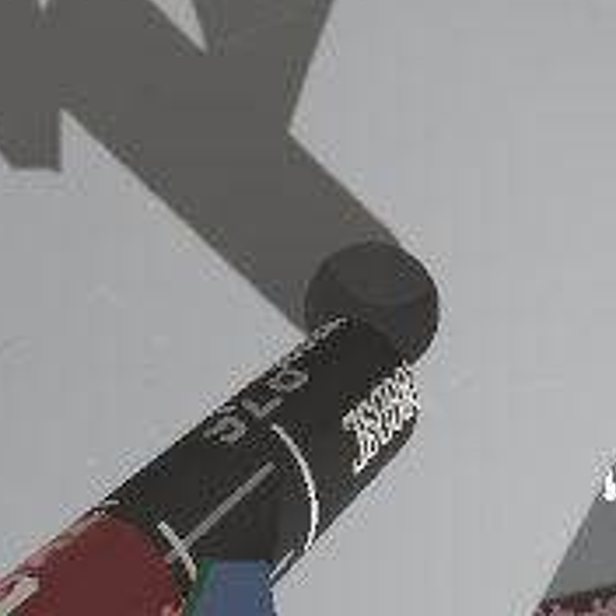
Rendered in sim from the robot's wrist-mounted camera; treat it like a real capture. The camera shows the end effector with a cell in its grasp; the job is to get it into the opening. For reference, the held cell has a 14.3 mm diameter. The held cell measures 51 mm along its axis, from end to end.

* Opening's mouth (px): x=371, y=310
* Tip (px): x=360, y=386
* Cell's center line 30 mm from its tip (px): x=153, y=578
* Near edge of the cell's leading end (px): x=372, y=323
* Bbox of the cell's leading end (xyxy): [304, 317, 419, 456]
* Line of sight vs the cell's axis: 43.3°
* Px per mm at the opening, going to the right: 8.9
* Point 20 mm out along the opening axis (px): x=345, y=412
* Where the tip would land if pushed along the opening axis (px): x=371, y=342
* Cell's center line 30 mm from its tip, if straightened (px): x=308, y=601
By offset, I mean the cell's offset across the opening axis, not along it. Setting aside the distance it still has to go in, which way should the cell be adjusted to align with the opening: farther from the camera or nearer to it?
Nearer
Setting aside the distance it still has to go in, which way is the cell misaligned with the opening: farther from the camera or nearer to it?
Farther
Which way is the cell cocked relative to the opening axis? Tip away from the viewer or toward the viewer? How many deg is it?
Toward, 7.3°
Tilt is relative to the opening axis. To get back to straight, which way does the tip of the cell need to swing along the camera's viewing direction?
Away from the camera
